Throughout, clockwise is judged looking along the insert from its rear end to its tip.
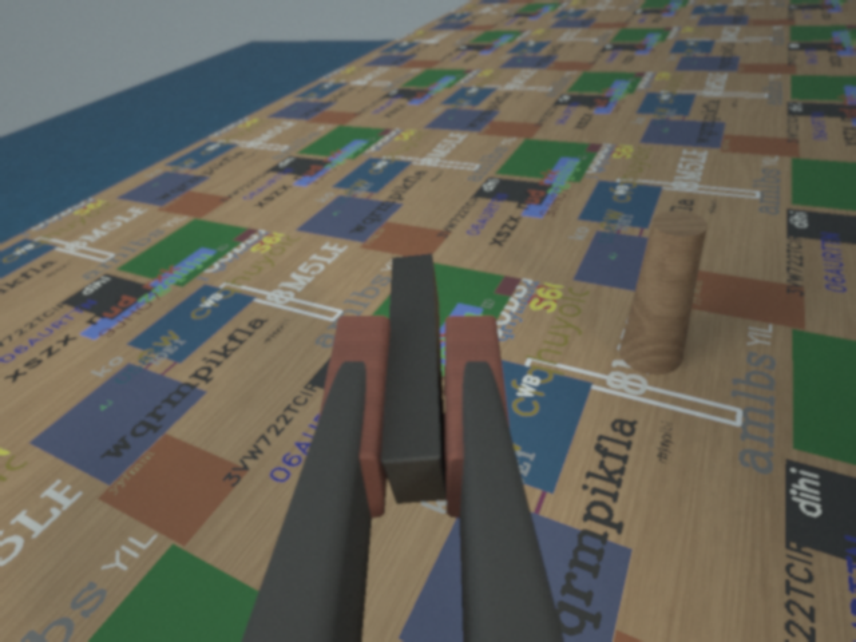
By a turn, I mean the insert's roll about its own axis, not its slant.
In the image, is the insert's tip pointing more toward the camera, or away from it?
away

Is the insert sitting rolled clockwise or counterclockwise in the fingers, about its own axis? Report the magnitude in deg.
counterclockwise, 6.0 deg
